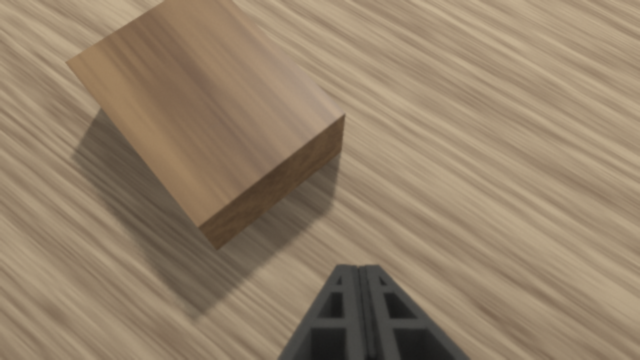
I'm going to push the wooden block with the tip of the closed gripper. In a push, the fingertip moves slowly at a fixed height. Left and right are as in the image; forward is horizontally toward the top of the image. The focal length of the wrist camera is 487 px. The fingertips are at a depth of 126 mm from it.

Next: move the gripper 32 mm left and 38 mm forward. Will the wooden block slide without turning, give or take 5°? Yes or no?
Yes

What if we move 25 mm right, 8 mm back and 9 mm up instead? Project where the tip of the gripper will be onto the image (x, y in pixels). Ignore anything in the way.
(465, 298)

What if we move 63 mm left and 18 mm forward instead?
(125, 207)

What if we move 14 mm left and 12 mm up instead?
(301, 261)

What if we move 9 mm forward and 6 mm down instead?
(354, 242)

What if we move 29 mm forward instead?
(354, 168)
